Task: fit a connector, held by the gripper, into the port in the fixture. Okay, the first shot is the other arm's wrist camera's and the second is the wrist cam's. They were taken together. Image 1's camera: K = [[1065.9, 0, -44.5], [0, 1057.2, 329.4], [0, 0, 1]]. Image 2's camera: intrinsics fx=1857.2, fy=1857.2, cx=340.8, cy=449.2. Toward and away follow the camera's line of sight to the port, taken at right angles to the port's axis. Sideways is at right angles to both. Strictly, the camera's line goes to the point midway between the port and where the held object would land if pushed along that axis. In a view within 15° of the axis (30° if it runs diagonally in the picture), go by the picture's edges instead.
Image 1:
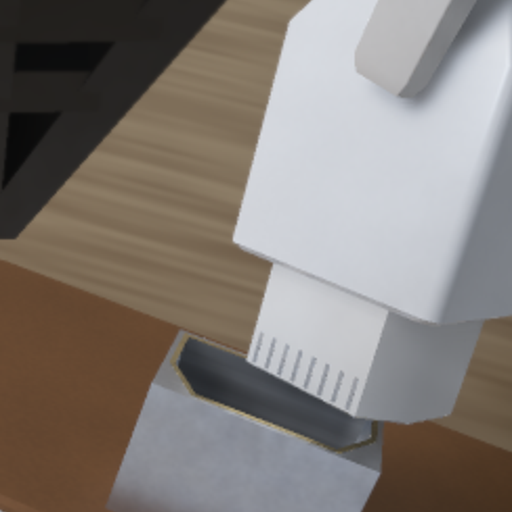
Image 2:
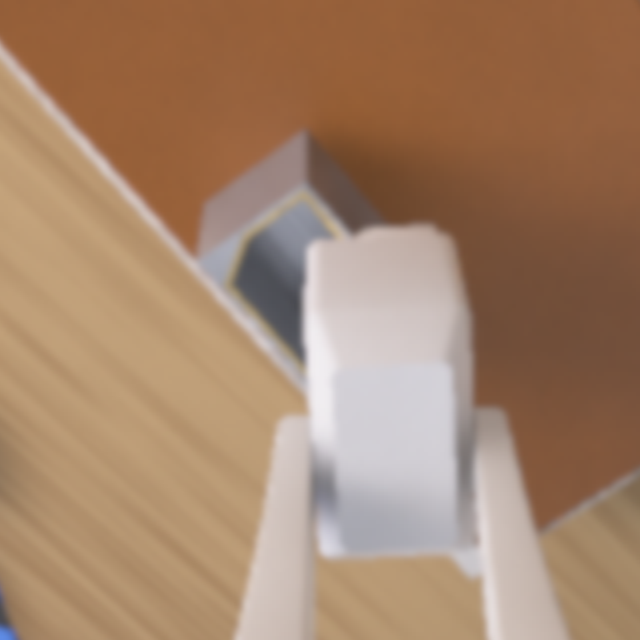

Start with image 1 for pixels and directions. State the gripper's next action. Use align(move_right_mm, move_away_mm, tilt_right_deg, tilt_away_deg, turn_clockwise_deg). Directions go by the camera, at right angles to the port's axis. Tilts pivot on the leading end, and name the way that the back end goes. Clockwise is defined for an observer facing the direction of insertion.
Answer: align(-5.2, -5.5, 7, -5, -35)
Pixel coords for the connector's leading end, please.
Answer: [333, 383]
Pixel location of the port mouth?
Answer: [272, 395]
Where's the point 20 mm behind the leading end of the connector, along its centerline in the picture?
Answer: [389, 204]
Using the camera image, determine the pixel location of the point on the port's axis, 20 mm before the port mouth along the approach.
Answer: [347, 224]
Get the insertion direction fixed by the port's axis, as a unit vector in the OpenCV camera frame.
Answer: [-0.23, 0.86, 0.45]
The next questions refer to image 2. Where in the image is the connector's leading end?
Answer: [382, 315]
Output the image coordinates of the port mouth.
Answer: [315, 298]
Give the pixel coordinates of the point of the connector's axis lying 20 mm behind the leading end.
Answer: [387, 377]
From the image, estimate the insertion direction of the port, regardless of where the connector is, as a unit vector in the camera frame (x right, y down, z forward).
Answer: [-0.01, -0.51, 0.86]
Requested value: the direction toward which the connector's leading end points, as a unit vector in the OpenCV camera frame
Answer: [-0.01, -0.38, 0.92]
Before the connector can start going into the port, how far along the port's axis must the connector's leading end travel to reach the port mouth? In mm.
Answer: 1.6 mm
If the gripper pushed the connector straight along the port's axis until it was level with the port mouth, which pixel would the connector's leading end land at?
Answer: [381, 308]
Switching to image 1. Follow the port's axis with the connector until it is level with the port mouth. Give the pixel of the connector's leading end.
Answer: [327, 395]
